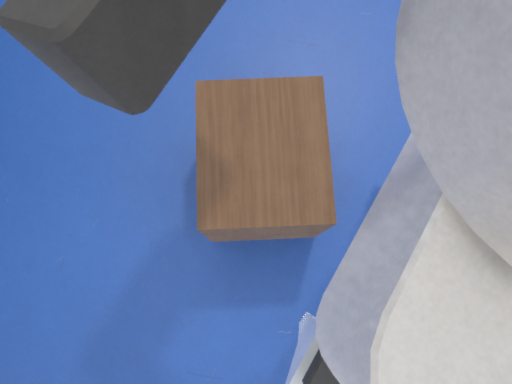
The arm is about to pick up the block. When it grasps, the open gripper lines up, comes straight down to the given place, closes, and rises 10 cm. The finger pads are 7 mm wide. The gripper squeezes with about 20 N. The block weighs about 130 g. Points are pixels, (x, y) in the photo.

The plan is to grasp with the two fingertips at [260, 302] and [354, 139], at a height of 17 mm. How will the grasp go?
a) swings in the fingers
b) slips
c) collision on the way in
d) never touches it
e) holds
b
